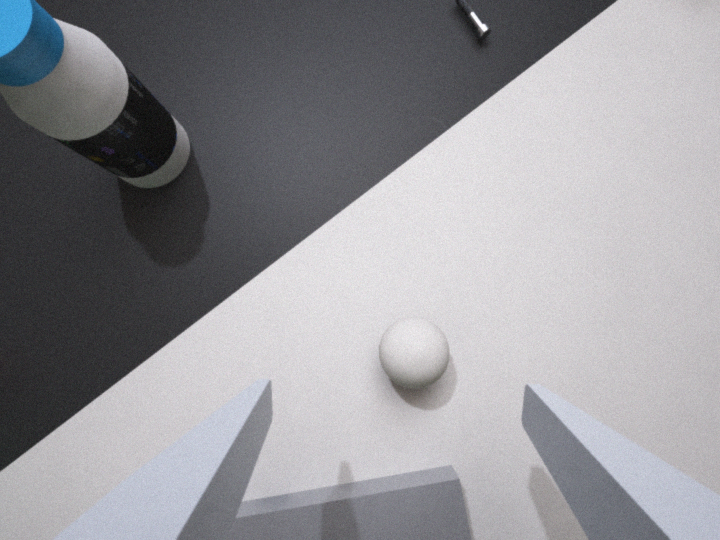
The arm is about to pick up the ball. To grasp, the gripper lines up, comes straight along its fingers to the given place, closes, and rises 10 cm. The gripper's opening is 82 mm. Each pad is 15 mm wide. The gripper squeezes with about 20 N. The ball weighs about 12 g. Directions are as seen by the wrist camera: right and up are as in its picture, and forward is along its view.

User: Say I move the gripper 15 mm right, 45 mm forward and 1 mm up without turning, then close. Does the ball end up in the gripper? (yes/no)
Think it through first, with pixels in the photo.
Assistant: Open fingertips: (328, 361) and (513, 364)
Their height above the table: 28 mm
Way in: clear.
The fingers overlap it by 4 mm from their tips.
They meet a corner or a slope.
That's too steep for friction to hold.
Answer: no

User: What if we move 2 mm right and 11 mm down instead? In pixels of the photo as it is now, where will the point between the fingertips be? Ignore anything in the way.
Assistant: (403, 433)

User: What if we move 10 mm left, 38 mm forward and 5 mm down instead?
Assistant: (364, 382)
